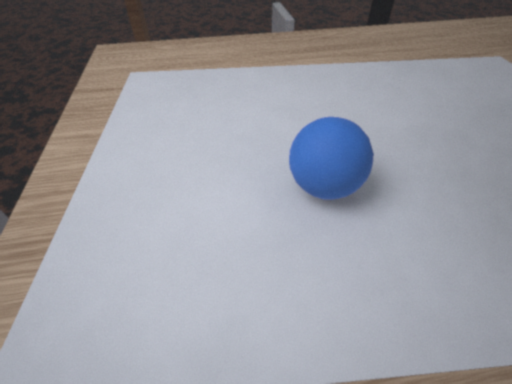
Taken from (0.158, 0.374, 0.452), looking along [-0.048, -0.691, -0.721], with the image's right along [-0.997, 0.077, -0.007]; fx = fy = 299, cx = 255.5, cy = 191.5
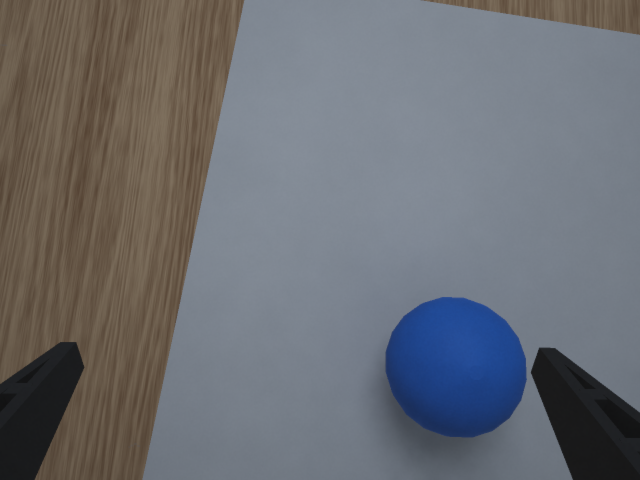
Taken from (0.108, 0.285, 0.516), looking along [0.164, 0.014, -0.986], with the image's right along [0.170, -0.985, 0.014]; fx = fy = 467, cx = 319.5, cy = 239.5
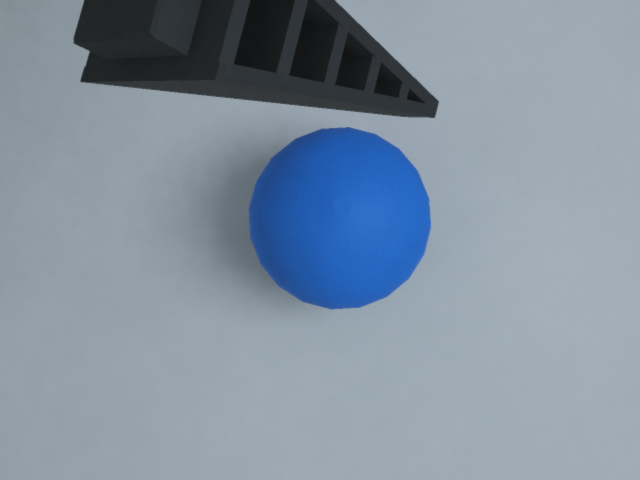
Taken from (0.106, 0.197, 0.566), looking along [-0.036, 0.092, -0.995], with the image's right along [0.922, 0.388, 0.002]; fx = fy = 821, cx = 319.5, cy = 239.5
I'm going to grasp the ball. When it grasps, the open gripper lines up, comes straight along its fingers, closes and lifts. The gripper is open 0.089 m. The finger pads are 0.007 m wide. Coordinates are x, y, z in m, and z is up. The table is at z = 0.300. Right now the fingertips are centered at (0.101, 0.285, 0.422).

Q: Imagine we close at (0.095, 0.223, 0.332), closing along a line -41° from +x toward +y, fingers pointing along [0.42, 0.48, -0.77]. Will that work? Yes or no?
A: Yes
